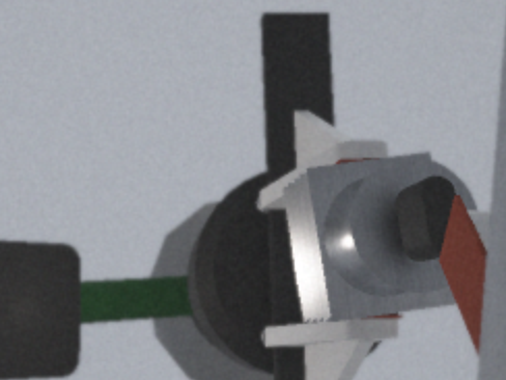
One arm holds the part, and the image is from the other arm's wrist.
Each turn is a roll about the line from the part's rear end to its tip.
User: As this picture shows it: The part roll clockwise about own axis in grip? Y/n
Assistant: No
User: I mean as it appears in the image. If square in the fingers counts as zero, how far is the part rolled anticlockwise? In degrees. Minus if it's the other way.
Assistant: 7
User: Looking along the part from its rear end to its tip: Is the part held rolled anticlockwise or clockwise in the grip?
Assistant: Clockwise
